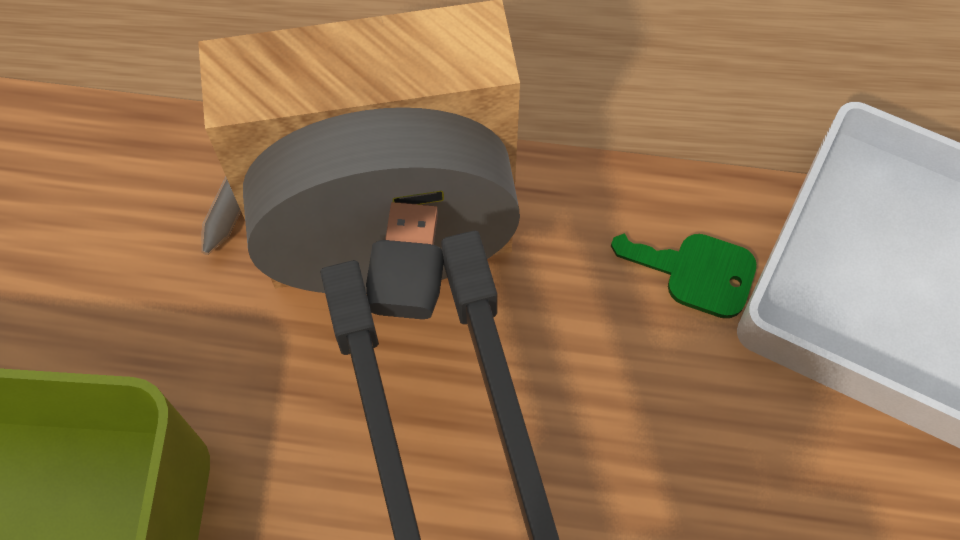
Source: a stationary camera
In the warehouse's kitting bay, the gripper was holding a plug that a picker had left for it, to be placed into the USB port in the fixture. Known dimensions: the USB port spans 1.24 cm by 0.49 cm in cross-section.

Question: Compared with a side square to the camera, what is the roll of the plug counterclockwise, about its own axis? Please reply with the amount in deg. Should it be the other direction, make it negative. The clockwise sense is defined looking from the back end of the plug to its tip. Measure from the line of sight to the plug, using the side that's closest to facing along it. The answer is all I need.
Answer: 7.2
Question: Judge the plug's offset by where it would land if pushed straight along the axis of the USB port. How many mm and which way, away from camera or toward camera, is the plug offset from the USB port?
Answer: 1.0 mm away from the camera.
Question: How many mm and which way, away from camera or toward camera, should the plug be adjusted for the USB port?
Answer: 1.0 mm toward the camera.
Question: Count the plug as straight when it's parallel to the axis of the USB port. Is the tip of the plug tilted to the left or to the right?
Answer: The tip is tilted to the right.
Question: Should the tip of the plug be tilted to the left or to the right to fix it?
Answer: The tip should be tilted to the left.
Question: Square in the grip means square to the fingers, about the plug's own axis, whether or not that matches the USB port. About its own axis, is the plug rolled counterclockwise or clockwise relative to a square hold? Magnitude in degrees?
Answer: clockwise, 0.2°
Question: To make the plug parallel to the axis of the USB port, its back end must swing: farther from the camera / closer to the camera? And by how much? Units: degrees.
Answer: farther, 0.9°
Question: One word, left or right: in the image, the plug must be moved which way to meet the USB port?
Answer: right
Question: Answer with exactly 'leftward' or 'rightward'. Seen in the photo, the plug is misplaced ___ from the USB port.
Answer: leftward
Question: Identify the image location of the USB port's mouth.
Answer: [418, 199]
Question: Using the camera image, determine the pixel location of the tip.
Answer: [414, 207]
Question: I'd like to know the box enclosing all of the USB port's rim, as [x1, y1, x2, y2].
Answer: [393, 191, 442, 207]
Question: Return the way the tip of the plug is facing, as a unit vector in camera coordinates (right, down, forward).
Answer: [0.10, -0.90, 0.42]
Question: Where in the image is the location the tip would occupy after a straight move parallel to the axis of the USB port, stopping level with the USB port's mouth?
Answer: [413, 201]
